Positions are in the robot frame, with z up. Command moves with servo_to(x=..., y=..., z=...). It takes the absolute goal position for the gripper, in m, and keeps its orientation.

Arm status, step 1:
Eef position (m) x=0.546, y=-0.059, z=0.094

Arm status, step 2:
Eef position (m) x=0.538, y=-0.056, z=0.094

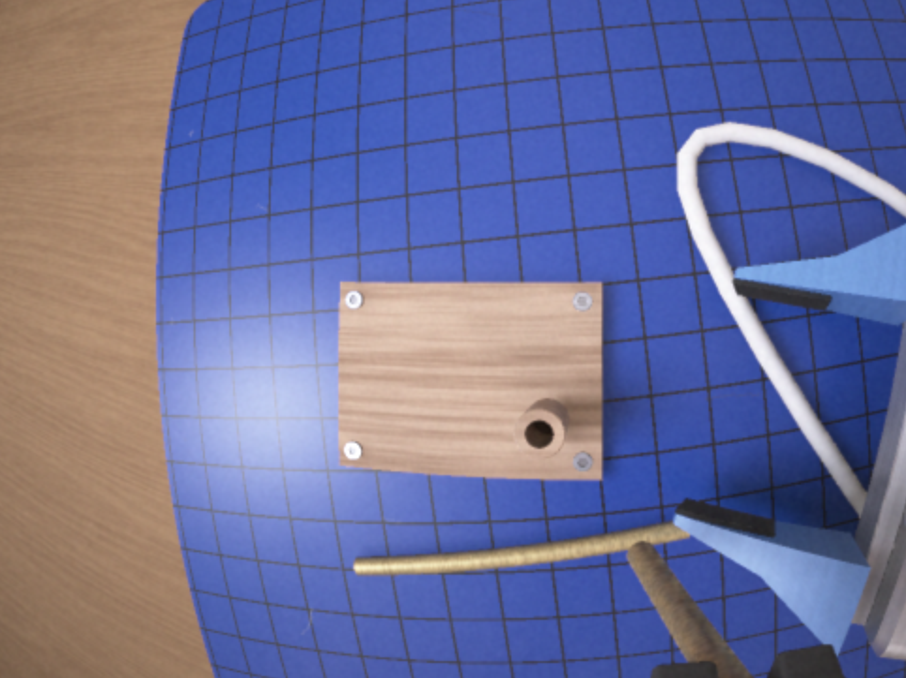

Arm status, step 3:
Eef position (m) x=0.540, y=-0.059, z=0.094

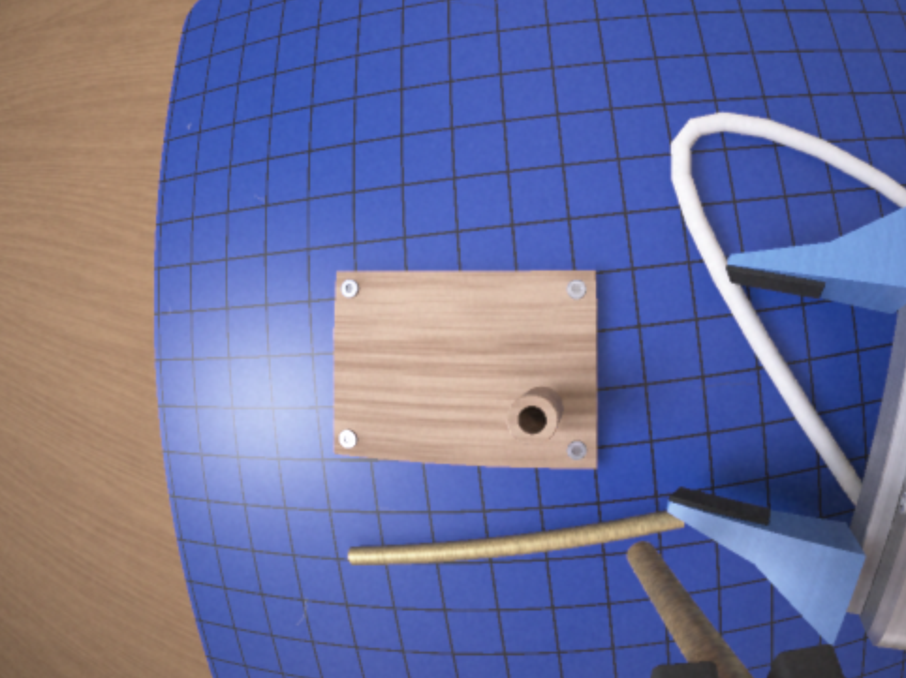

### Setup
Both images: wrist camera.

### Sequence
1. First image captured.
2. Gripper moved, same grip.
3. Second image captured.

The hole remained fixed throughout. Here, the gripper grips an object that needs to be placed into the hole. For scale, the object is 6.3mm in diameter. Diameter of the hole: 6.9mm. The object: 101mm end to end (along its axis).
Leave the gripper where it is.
servo_to(x=0.540, y=-0.059, z=0.094)
